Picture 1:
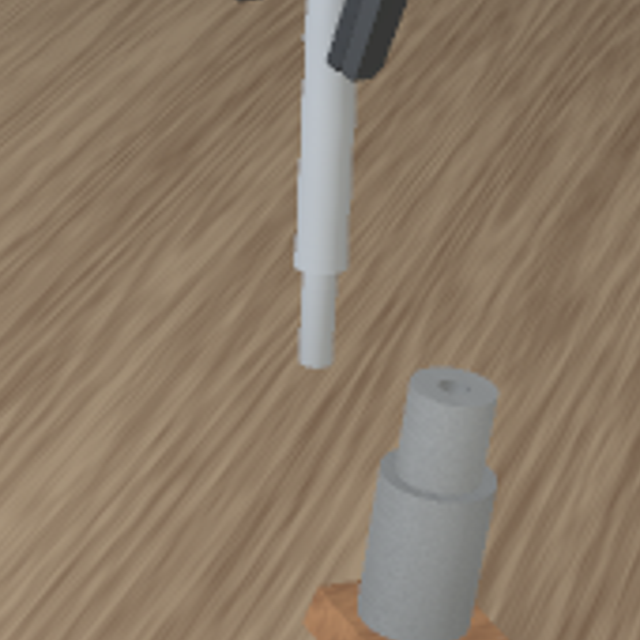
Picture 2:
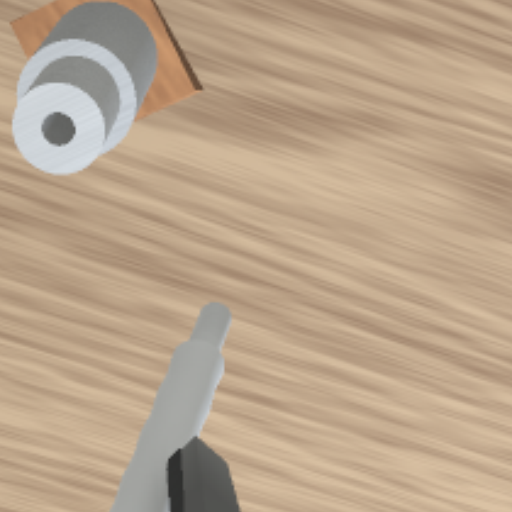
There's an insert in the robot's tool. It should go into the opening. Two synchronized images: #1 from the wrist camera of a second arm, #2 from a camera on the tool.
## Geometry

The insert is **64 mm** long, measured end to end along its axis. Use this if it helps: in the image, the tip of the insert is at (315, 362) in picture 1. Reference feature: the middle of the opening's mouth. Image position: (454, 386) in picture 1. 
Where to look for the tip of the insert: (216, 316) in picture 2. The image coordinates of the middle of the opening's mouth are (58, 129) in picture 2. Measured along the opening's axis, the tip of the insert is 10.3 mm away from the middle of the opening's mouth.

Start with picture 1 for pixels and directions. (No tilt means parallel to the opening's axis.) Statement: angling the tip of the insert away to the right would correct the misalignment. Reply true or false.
false

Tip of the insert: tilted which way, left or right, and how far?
5° to the right

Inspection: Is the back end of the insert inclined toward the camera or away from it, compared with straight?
The back end is inclined 4° away from the camera.

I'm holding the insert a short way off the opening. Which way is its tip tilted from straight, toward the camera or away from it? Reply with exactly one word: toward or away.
toward

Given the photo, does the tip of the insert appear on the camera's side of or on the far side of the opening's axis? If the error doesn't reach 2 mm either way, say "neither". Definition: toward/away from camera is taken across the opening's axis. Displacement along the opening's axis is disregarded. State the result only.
camera's side

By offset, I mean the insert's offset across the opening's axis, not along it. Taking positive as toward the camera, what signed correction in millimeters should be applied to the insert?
-22 mm

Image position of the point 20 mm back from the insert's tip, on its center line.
(324, 190)

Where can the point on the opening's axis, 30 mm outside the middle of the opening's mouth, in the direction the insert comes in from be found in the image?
(494, 159)

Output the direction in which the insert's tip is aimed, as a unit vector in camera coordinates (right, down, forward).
[-0.06, 0.92, 0.38]

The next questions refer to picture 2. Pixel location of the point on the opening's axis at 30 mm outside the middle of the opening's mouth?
(6, 215)

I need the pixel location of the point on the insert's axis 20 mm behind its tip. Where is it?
(183, 402)

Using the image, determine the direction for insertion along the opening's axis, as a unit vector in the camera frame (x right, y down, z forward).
[0.16, -0.46, 0.87]

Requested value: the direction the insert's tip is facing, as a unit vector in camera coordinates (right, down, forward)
[0.24, -0.53, 0.82]

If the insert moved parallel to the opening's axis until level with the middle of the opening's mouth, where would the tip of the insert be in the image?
(223, 283)

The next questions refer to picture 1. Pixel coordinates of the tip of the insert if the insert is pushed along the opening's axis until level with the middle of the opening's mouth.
(304, 442)

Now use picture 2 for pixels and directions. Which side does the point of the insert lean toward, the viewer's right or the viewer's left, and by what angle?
The viewer's right, 3°

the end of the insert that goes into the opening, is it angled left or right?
right

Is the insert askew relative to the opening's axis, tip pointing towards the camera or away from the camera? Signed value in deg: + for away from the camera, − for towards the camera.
-6

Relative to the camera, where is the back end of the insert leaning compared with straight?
Away from the camera
